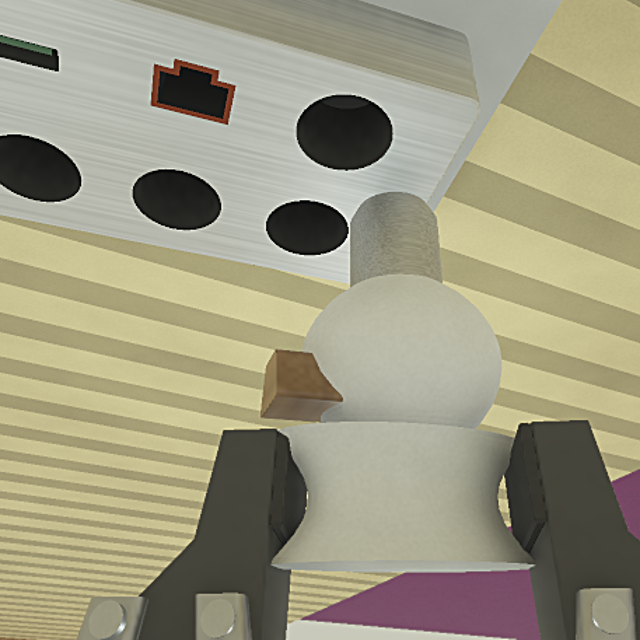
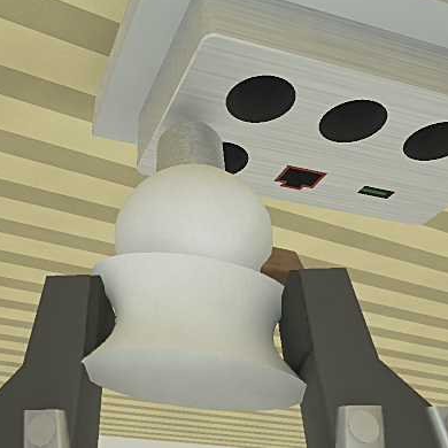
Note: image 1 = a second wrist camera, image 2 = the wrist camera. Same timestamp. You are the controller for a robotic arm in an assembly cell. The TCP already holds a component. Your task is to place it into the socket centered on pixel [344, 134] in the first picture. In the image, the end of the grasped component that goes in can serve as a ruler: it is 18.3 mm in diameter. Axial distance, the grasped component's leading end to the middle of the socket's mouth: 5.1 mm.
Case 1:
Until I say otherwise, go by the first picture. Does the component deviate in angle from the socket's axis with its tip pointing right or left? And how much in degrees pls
Left, 0.7°
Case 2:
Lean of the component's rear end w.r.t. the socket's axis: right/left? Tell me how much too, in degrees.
Right, 0.7°
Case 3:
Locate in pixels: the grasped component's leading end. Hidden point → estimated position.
(393, 212)
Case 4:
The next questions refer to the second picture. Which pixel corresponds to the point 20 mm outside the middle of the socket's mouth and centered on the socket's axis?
(222, 215)
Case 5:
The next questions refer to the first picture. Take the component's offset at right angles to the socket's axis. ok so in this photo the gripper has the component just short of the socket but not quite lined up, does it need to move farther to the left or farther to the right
farther to the left
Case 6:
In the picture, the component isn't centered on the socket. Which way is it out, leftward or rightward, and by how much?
Rightward, 9.7 mm
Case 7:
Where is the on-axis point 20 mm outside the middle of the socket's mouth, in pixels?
(342, 208)
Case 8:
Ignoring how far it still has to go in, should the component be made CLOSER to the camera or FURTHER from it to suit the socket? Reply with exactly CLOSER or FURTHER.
CLOSER
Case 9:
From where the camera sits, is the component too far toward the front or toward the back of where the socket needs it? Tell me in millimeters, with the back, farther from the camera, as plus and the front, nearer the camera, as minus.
+16.9 mm
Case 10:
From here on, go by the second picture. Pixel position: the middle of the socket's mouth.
(218, 160)
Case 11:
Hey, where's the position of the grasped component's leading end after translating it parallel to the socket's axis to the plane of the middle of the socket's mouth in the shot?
(188, 126)
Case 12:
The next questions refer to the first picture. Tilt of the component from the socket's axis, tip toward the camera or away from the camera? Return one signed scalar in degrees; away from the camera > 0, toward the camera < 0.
-9.2
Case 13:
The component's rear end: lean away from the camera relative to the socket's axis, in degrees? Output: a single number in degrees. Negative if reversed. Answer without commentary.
9.2
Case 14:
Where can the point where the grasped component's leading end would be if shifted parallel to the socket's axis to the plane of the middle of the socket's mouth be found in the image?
(392, 195)
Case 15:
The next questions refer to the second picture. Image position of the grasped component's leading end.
(189, 140)
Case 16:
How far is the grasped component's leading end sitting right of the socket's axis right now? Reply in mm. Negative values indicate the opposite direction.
-8.2
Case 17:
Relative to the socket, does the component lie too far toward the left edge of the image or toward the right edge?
It lies too far toward the left edge.
